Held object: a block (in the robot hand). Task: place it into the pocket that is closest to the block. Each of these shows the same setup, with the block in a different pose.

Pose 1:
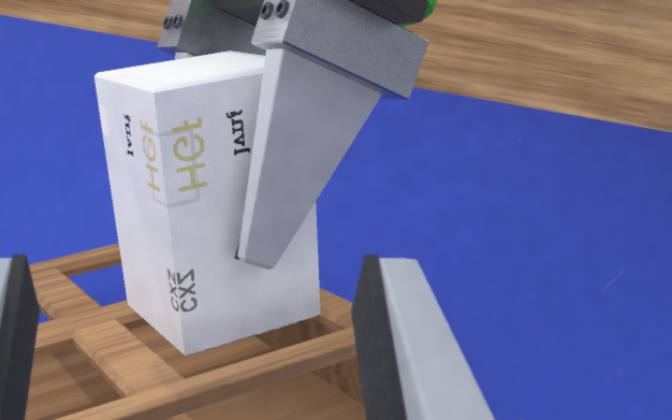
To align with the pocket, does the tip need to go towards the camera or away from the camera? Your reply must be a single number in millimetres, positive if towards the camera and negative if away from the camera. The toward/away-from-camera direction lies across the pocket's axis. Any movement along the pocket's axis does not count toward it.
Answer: +6.2
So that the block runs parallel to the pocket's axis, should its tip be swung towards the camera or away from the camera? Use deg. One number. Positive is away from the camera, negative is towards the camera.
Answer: -3
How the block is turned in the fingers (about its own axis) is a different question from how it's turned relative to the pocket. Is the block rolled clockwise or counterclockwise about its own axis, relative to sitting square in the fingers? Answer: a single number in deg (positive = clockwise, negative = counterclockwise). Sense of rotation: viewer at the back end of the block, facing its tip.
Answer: 0
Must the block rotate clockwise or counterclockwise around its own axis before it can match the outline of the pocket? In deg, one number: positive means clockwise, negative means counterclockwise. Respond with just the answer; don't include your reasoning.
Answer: 0
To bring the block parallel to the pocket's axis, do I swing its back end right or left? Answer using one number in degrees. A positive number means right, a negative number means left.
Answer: -1
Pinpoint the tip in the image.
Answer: [220, 311]
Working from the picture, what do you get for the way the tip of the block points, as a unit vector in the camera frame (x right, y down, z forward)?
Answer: [0.10, 0.90, 0.42]

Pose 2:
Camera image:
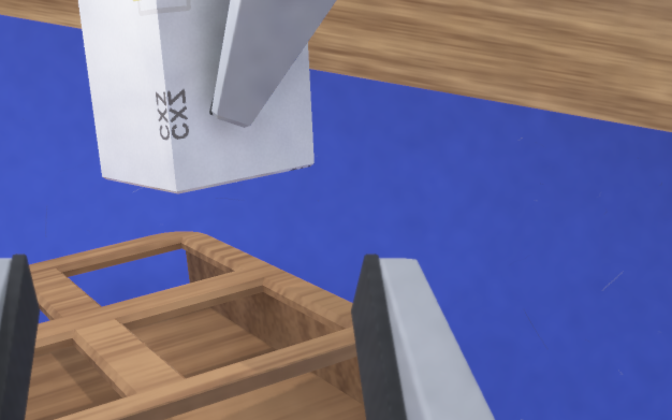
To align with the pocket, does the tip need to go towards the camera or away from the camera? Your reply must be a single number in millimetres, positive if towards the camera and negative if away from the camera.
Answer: +4.2
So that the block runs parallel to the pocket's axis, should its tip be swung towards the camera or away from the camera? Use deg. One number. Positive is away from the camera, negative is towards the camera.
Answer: +3
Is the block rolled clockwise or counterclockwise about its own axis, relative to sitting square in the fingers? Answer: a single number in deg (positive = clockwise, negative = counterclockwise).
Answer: -12
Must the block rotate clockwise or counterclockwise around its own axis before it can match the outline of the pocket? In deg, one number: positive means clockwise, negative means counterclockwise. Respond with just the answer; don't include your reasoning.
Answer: +7
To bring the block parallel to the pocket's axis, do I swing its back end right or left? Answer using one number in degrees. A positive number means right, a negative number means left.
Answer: -1
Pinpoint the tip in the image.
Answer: [204, 173]
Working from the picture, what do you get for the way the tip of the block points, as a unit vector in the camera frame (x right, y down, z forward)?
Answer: [0.10, 0.94, 0.33]

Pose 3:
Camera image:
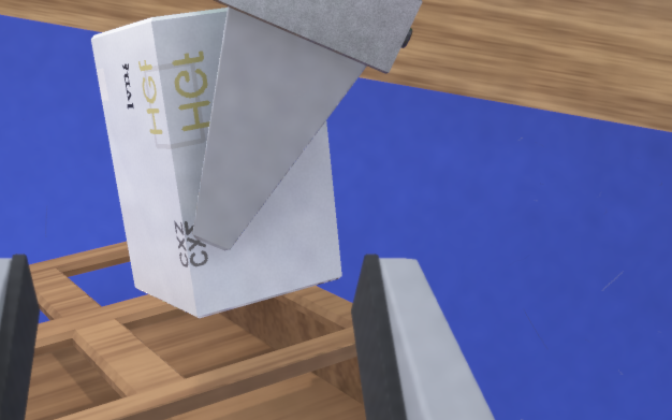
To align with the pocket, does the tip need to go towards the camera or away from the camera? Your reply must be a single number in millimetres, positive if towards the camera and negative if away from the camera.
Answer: -8.4
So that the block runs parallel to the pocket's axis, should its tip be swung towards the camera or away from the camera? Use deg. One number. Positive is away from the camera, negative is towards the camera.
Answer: +5
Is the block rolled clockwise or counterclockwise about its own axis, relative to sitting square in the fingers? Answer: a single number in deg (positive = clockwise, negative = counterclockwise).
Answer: -32
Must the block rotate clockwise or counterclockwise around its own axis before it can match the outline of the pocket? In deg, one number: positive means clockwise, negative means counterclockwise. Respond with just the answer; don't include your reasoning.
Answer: +1
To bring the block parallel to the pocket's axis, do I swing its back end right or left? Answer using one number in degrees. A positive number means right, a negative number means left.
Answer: +2
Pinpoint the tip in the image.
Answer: [234, 284]
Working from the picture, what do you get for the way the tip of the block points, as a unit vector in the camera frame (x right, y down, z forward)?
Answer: [0.15, 0.94, 0.30]

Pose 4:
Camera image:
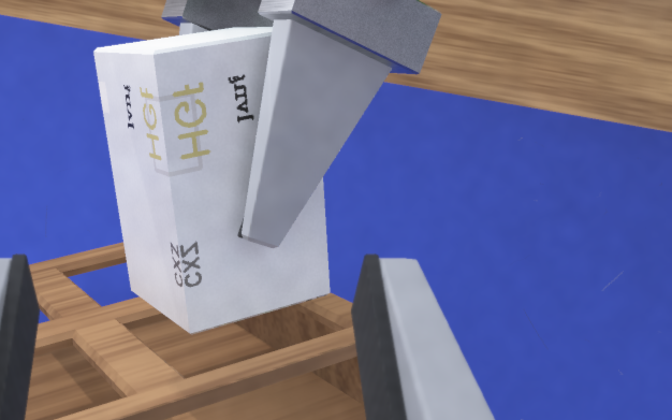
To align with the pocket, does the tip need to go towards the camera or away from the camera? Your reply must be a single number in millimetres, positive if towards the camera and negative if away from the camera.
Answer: 0.0
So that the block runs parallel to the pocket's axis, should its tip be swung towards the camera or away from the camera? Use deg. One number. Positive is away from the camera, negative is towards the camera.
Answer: 0
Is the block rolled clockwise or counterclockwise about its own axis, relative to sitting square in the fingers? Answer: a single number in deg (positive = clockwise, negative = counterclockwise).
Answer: 0
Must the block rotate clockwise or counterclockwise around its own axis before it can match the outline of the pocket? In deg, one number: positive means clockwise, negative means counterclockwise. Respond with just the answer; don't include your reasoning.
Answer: 0
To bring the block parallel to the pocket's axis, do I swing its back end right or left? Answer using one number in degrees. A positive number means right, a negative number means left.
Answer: 0
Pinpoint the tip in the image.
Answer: [226, 294]
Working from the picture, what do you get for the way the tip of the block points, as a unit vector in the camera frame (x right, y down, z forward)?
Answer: [0.12, 0.92, 0.38]

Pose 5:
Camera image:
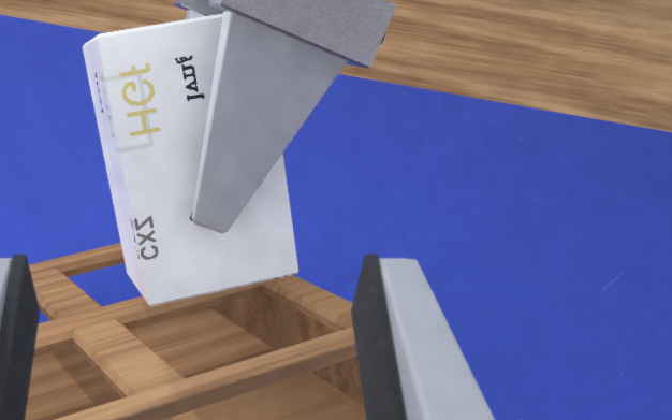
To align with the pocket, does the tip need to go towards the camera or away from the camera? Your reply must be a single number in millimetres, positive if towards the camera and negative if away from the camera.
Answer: +10.3
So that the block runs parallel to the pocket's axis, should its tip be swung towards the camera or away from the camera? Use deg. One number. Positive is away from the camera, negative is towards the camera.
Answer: +5
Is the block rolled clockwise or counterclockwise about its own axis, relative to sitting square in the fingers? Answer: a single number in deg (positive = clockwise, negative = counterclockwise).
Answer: -4
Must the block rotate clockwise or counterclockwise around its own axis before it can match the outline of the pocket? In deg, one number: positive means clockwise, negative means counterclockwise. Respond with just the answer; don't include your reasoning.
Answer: -12
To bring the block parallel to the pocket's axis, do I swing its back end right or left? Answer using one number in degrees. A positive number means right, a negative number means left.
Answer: +3
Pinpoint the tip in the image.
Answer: [207, 275]
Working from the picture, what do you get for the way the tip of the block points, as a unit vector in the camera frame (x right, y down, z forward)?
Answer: [0.17, 0.94, 0.30]

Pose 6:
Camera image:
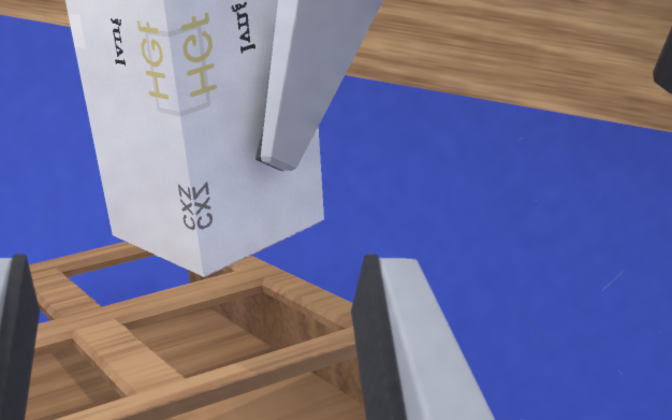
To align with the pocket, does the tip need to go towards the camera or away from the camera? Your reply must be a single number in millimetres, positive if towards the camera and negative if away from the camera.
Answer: +2.6
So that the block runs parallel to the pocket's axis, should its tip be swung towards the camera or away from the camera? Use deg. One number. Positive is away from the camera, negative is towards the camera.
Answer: -8
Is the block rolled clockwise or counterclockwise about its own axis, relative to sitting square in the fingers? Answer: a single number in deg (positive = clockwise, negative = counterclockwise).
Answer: +4
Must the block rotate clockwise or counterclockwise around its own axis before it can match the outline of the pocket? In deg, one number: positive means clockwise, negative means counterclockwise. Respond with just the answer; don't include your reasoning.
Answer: +12
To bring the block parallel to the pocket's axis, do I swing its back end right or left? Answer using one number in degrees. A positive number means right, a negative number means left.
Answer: +1
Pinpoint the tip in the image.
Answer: [216, 230]
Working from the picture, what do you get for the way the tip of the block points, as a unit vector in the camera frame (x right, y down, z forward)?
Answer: [0.13, 0.86, 0.50]

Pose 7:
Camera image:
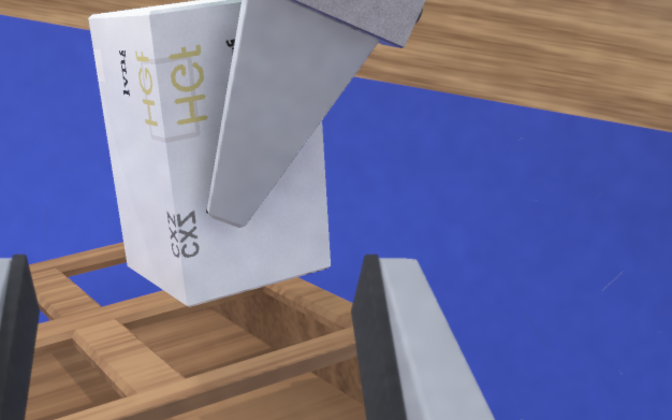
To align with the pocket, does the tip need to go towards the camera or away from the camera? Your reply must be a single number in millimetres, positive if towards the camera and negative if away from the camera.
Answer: -2.5
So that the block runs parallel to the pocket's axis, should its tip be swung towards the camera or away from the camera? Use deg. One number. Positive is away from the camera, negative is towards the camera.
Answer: 0
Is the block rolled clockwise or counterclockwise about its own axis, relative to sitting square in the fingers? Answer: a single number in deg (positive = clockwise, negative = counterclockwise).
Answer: -20
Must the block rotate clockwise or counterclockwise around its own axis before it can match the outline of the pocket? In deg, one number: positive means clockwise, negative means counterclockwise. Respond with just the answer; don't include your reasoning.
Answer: 0
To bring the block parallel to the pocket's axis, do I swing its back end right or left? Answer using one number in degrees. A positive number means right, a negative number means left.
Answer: 0
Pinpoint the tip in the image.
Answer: [224, 268]
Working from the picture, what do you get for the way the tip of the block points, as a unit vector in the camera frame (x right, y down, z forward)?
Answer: [0.12, 0.92, 0.38]
